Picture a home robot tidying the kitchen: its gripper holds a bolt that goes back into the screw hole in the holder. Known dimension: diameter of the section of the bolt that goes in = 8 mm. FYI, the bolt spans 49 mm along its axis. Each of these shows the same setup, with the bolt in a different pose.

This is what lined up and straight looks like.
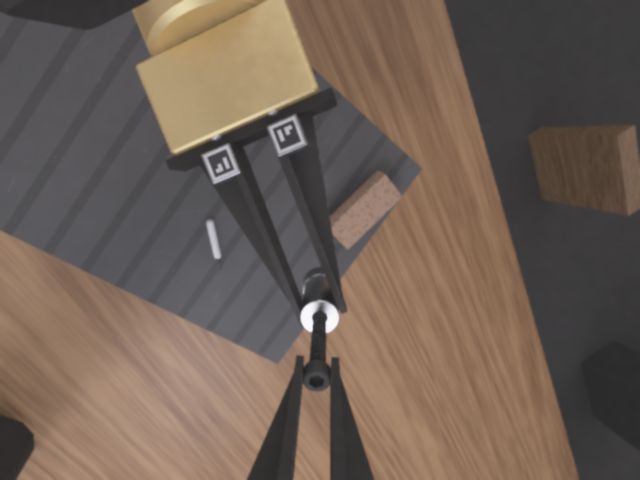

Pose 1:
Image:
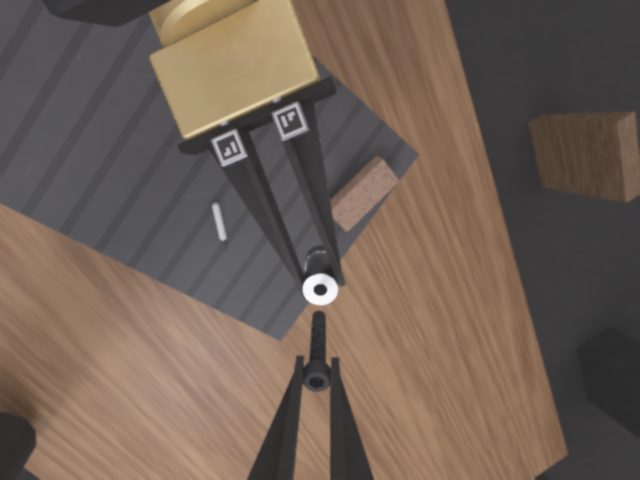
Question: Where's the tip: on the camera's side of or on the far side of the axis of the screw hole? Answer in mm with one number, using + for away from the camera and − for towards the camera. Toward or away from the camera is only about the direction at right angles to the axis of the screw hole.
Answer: 4
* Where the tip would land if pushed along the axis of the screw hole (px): [320, 295]
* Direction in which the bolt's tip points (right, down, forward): [0.02, -0.38, 0.93]

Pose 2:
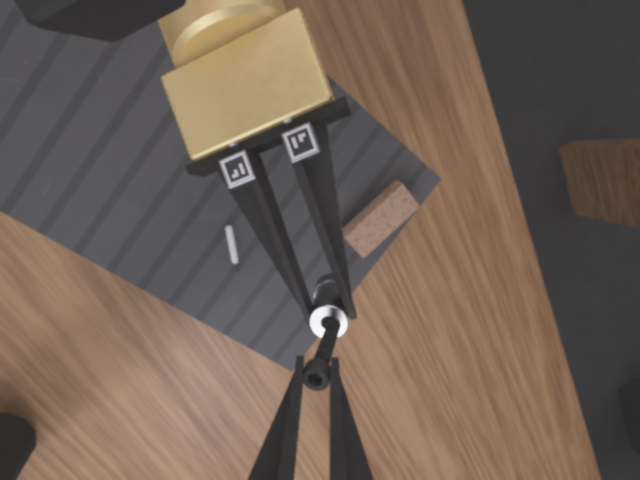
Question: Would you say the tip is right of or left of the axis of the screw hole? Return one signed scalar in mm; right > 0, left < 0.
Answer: 3
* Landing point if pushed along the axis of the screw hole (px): [334, 323]
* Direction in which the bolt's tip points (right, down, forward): [0.21, -0.26, 0.94]

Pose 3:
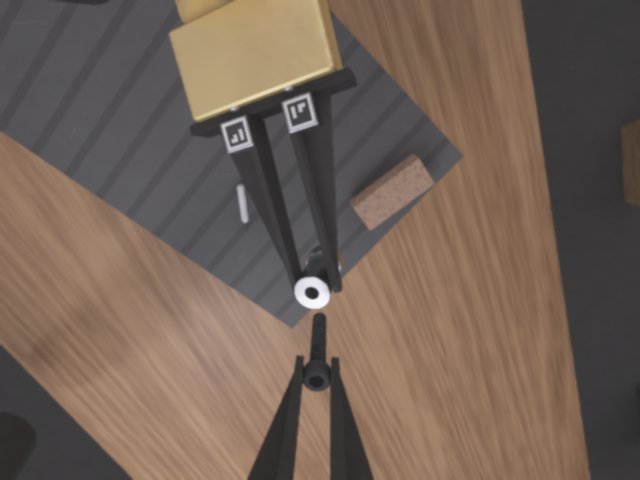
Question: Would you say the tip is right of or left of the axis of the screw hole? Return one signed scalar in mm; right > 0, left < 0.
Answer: 9
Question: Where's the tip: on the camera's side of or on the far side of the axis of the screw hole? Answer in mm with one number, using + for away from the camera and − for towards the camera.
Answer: 5
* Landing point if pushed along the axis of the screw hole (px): [324, 305]
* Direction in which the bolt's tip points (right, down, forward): [0.03, -0.35, 0.94]

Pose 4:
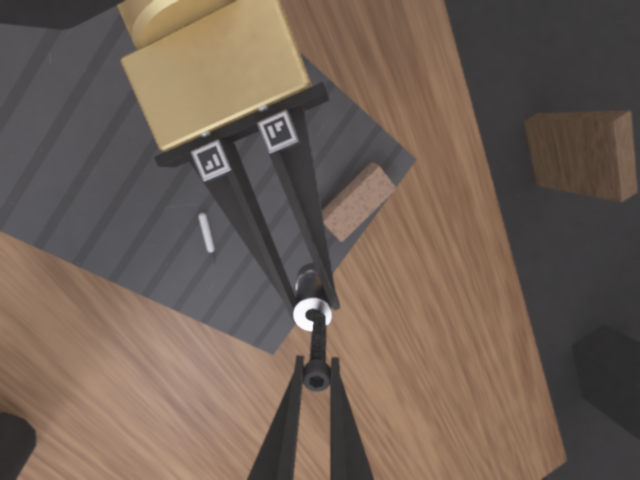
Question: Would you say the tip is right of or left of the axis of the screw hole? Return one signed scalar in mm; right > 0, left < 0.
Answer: 4
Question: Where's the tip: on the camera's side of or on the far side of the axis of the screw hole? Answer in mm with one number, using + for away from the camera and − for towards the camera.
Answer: 1
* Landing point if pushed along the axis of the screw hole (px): [319, 316]
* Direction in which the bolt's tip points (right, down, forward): [0.03, -0.35, 0.94]

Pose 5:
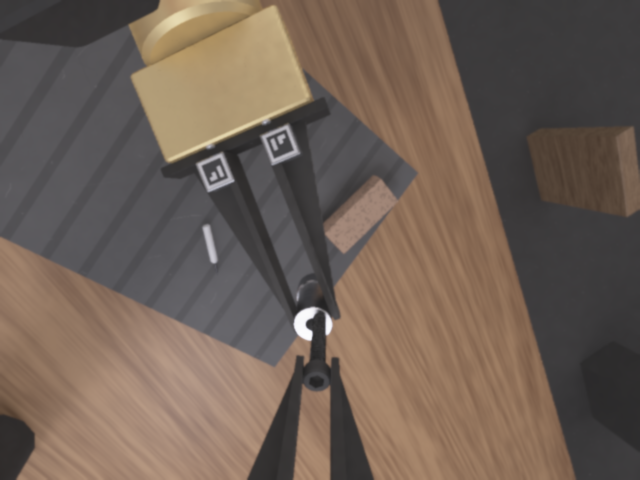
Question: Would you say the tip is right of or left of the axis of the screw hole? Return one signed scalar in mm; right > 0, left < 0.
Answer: 4
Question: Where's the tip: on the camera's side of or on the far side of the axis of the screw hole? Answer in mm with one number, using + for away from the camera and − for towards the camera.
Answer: -5
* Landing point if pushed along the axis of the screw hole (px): [319, 317]
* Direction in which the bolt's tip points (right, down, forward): [0.03, -0.35, 0.94]

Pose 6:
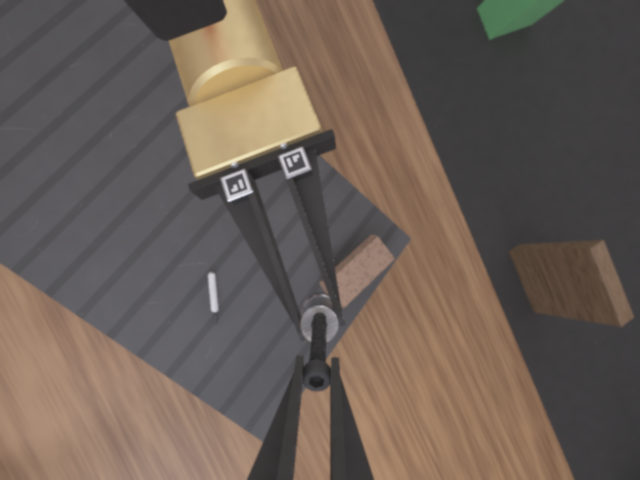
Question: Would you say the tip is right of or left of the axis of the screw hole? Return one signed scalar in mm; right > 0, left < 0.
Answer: 0
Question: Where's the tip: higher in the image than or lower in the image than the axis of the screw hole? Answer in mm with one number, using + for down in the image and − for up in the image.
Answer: -4
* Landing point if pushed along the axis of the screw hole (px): [319, 317]
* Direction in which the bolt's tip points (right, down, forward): [0.03, -0.35, 0.94]
